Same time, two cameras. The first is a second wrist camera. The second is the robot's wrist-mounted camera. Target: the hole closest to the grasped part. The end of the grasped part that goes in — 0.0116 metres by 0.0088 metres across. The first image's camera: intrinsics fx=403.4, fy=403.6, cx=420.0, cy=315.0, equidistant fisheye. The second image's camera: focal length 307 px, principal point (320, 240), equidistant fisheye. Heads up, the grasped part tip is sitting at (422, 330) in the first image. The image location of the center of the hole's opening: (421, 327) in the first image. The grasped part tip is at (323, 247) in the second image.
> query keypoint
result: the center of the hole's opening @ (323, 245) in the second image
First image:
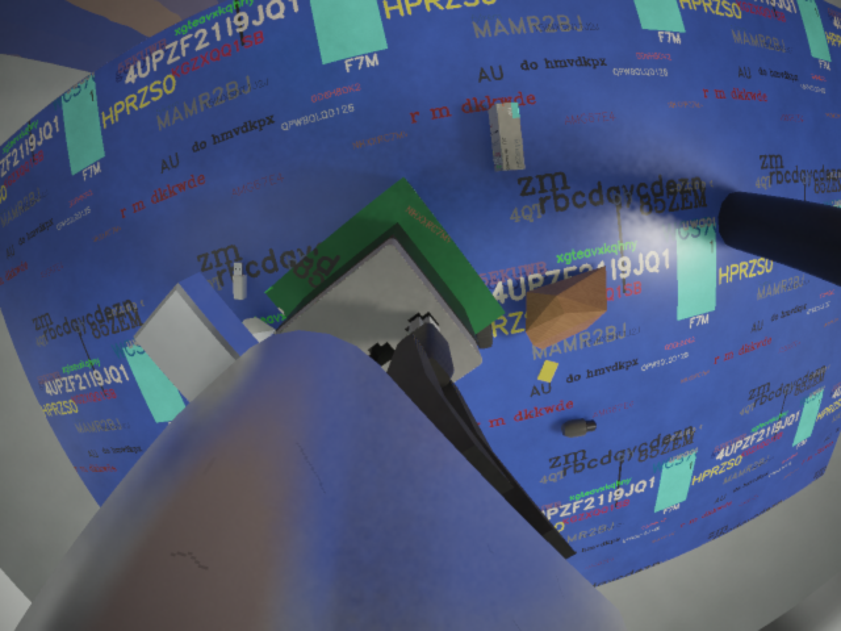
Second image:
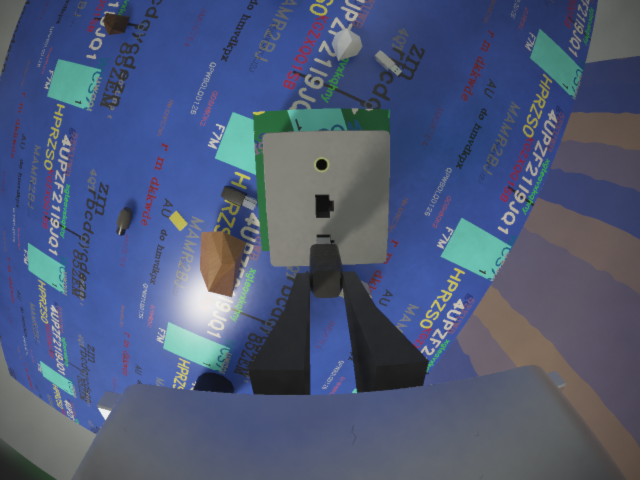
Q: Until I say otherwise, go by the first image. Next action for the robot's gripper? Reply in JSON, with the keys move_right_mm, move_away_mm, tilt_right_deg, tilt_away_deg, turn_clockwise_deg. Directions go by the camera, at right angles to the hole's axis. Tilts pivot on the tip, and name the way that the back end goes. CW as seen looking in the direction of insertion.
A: {"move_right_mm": -0.1, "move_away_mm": -0.2, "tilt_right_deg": 0, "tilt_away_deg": 0, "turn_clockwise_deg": 0}
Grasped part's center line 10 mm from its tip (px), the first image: (423, 339)
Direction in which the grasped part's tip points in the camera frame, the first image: [-0.02, -0.32, 0.95]
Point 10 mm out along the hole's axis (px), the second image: (324, 252)
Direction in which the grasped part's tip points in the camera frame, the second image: [-0.02, -0.32, 0.95]
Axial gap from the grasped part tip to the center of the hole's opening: 3.4 mm
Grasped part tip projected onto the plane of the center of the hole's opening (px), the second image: (323, 245)
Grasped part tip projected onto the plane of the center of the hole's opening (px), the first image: (422, 327)
